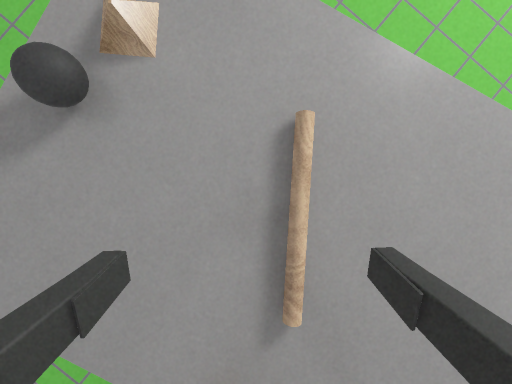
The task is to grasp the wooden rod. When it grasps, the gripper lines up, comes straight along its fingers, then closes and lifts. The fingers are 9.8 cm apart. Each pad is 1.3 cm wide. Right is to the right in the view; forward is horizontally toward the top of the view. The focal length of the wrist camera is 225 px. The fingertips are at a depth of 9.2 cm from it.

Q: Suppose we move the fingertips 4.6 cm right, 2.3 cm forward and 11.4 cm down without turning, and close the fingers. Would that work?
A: No

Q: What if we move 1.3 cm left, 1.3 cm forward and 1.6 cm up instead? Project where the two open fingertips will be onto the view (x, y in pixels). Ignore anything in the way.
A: (62, 242) and (355, 239)

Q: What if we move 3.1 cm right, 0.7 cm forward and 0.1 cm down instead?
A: (207, 246) and (440, 243)

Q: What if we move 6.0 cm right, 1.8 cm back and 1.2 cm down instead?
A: (274, 294) and (479, 290)

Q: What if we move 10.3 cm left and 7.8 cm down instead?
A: (44, 232) and (178, 230)
